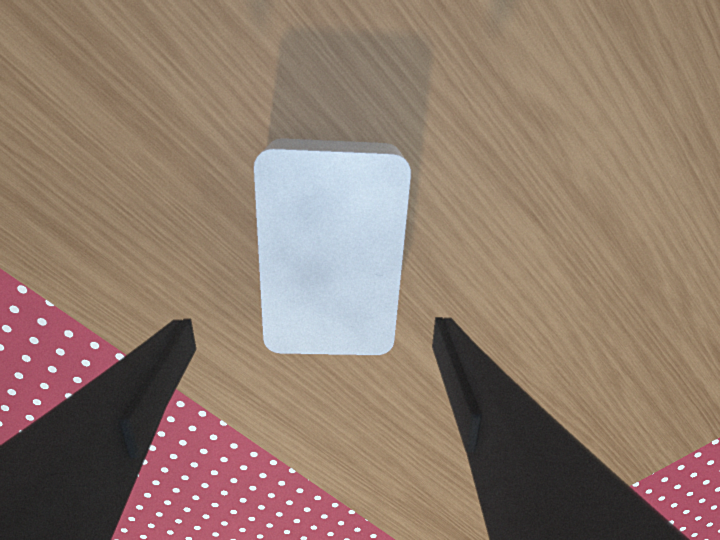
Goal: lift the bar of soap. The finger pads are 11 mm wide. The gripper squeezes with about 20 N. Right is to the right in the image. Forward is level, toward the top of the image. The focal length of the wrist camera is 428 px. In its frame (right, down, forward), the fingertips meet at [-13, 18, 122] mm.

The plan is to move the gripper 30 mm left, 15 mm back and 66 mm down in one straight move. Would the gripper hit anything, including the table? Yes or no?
Yes

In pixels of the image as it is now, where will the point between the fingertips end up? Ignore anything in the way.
[257, 279]

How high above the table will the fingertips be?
-11 mm

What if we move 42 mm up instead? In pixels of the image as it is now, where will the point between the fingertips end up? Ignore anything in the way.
[302, 450]

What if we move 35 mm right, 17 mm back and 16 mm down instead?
[423, 347]

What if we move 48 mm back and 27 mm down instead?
[324, 398]
